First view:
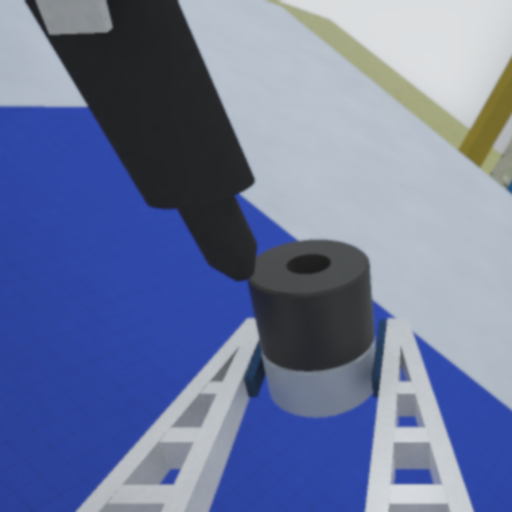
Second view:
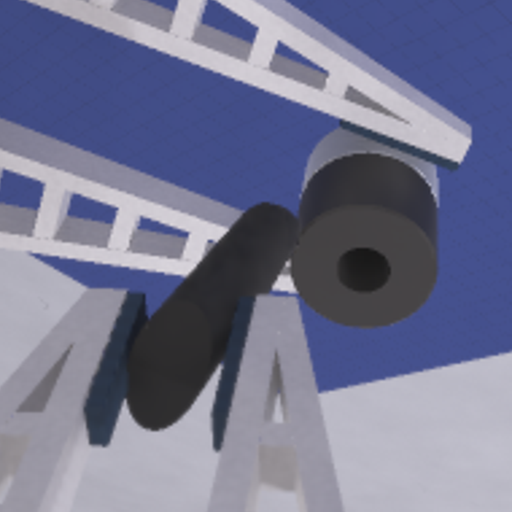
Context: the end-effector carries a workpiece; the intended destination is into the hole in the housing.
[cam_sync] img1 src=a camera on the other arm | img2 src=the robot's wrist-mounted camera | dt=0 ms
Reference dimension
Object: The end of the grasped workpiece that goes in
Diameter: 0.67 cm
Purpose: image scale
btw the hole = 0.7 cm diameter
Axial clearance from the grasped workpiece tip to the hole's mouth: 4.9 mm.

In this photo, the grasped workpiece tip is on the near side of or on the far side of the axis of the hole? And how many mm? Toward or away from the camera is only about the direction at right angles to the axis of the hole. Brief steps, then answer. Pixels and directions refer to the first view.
The first view: leading end at (243, 274), hole at (308, 263)
The second view: leading end at (280, 221), hole at (363, 270)
Let g be the gap along the axis, d the offset away from the first view's camera, and s the offset to the right in the first view
s ≈ -9.2 mm
In the first view it looks -0.5 mm out along the axis: 0.89 g + 0.45 d + 0.03 s = -0.5
In the second view it looks -10.4 mm across the axis (right is positive): 1.0 d + 0.01 s = -10.4
Solving: g = 5.0 mm, d = -10.3 mm
Answer: 10.3 mm to the near side
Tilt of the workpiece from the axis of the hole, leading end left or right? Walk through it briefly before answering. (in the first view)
Leading end at (243, 274)
30 mm back along its center line: (122, 38)
If it were straight, that would be at (192, 20)
The difference has a component of 68.7 px left
At about 10.64 px/mm, that's 68.7 / 10.64 = 6.5 mm
Its rear end leans asin(6.5 / 30) = 13° that way, so its leading end points right
Answer: Right
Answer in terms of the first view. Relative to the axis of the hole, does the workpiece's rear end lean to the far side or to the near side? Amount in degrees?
8° to the near side
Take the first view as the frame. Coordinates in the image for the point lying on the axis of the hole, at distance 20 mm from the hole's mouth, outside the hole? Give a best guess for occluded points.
(291, 133)
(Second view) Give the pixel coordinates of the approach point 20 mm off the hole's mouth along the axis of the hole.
(354, 367)
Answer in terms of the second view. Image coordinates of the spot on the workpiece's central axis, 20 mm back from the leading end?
(234, 280)
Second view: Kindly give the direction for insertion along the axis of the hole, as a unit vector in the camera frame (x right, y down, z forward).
[0.02, -0.59, 0.81]
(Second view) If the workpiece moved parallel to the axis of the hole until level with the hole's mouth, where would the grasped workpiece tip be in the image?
(284, 201)
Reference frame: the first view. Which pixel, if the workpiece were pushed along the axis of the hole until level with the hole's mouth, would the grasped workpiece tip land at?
(250, 305)
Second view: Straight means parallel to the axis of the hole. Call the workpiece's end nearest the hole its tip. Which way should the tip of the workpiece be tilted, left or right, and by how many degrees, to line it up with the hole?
Left, 9 degrees
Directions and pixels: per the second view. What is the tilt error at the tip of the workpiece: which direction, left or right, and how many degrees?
Right, 9°
